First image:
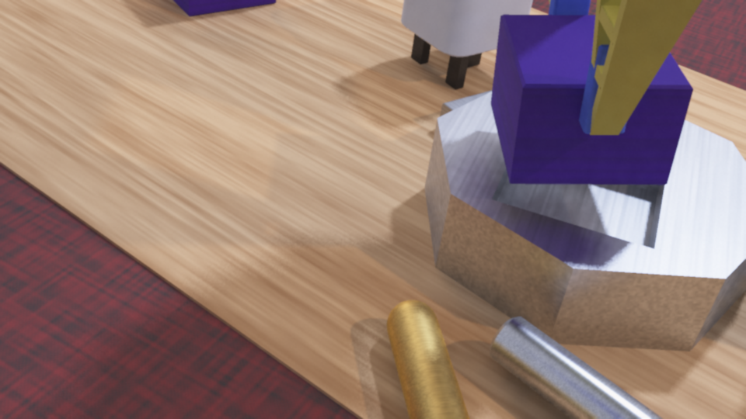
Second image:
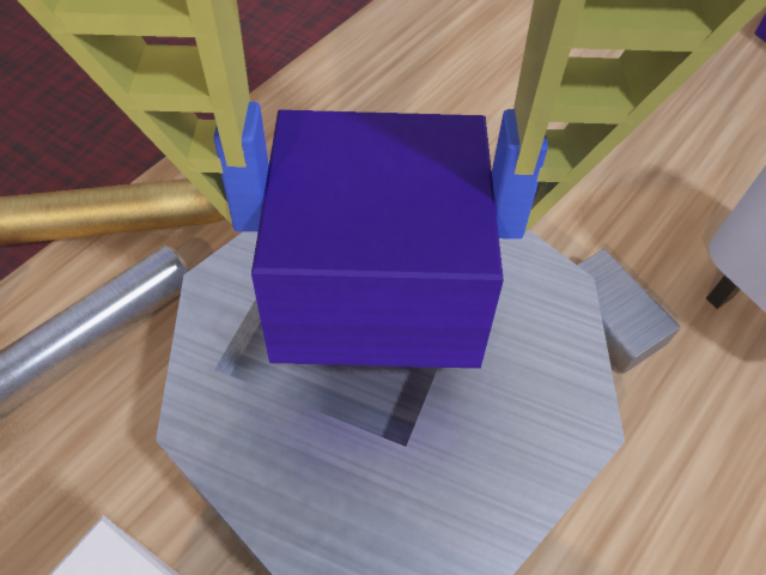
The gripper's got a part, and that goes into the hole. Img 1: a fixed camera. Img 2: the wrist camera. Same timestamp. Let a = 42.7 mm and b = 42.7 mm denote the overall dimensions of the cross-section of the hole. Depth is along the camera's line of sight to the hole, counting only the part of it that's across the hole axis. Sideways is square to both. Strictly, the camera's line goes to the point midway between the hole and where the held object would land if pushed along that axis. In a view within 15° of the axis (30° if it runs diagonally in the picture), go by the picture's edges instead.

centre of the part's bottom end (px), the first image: [572, 143]
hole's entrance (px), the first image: [584, 181]
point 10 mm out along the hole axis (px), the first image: [594, 151]
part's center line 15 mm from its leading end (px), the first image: [581, 95]
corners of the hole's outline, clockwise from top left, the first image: [525, 125], [668, 165], [654, 249], [491, 199]
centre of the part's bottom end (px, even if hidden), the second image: [377, 284]
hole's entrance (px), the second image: [350, 321]
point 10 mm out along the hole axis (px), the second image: [349, 297]
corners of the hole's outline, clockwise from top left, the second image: [303, 217], [474, 277], [406, 446], [214, 369]
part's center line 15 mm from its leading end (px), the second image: [378, 236]
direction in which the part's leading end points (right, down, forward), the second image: [-0.02, 0.60, 0.80]
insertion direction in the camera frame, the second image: [-0.02, 0.52, 0.85]
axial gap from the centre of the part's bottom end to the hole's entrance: 8.5 mm
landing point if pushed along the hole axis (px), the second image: [376, 304]
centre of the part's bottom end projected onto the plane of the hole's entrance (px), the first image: [564, 168]
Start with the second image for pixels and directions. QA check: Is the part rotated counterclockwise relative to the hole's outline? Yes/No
Yes
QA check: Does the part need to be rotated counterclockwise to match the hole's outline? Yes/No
No
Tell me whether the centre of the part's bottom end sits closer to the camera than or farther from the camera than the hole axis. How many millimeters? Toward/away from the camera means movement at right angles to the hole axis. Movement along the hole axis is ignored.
4.2 mm farther
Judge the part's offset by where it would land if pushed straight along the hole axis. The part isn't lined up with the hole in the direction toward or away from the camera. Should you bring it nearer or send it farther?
Nearer
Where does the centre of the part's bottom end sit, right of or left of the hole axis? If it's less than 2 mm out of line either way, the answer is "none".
right
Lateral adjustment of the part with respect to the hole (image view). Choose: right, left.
Left
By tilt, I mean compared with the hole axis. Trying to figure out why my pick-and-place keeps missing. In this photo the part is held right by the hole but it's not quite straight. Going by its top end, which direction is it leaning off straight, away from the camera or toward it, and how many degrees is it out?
Away from the camera, 6°
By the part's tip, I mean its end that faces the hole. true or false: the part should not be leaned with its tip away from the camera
false
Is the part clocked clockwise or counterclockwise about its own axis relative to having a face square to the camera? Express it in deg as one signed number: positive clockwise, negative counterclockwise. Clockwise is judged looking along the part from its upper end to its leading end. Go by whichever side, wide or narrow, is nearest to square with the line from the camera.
0
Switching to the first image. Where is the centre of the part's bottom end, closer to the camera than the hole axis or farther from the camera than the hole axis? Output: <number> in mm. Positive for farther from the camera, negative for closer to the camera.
3.7
